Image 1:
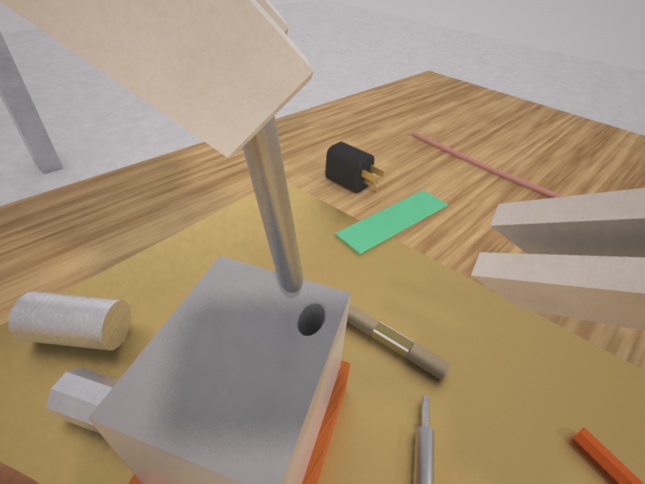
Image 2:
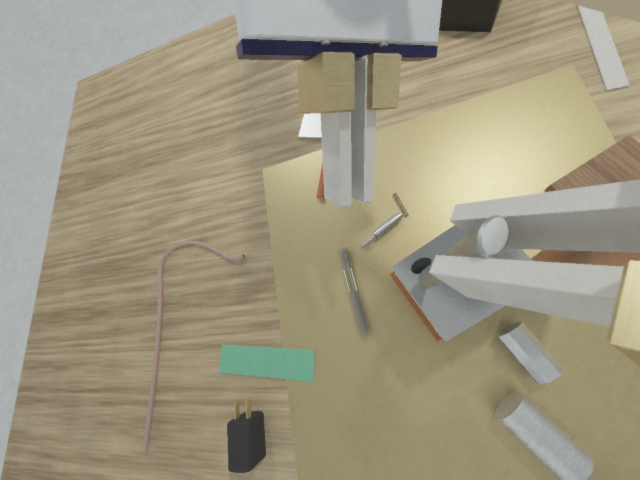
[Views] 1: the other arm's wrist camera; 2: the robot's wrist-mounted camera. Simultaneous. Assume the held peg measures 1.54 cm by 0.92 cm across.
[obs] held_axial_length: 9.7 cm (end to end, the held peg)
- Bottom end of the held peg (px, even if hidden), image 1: (290, 277)
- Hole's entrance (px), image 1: (311, 317)
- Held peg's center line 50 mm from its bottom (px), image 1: (265, 166)
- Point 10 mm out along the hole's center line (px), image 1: (312, 300)
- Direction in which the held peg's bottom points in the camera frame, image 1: [0.06, 0.65, 0.76]
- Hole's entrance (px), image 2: (421, 265)
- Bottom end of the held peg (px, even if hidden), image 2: (426, 278)
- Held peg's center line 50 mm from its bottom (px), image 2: (449, 264)
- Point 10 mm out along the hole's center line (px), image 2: (421, 263)
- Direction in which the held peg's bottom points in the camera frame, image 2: [0.13, 0.28, 0.95]
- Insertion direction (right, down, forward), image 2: [0.31, 0.23, 0.92]
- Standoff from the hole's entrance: 13.9 mm
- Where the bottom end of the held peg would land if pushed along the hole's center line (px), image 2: (425, 280)
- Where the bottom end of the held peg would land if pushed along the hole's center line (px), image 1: (290, 301)

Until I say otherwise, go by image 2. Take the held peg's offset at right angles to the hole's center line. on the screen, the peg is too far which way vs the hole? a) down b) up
a

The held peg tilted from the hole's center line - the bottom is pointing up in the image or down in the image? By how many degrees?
Down, 2°

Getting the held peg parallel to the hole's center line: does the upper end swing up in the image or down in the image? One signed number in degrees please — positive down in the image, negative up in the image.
2

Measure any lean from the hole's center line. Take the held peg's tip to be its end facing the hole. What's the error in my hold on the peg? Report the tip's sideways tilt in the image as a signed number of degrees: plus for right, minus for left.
-10°

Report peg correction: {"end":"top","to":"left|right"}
{"end":"top","to":"left"}

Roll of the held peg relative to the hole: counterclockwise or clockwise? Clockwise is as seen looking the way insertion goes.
Counterclockwise

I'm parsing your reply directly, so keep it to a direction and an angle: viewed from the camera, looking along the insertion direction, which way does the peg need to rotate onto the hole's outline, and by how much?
clockwise 33°

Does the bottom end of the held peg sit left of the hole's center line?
No

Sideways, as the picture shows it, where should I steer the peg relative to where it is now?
Further left

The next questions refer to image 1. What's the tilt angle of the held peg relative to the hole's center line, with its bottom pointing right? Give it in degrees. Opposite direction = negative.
7

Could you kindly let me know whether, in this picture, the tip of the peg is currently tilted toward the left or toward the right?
The tip is tilted toward the right.

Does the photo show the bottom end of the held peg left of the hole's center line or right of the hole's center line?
Left

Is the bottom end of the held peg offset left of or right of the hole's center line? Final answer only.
Left
